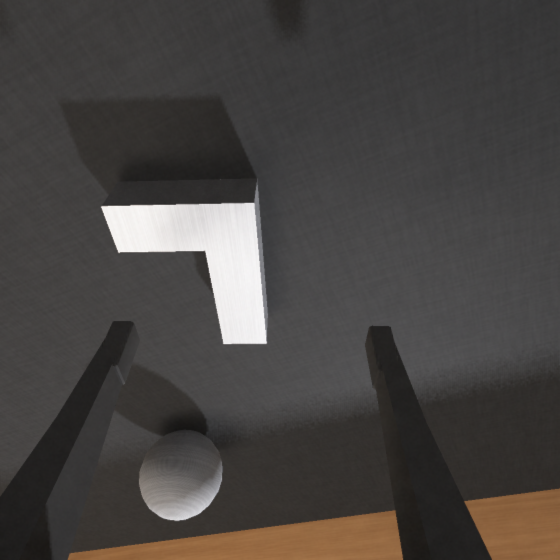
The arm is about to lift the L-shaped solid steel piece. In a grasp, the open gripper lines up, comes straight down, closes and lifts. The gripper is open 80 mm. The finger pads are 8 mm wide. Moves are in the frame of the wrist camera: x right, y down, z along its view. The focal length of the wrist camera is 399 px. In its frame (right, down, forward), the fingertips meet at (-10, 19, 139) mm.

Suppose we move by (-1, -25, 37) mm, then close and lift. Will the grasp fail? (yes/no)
no

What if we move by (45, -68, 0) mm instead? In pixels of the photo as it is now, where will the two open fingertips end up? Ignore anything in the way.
(266, 136) and (495, 139)

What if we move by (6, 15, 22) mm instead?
(171, 360) and (369, 363)

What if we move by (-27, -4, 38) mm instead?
(107, 310) and (286, 313)

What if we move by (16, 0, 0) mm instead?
(182, 331) and (411, 335)

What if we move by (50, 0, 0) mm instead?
(281, 331) and (511, 335)

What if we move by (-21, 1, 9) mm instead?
(89, 331) and (304, 335)
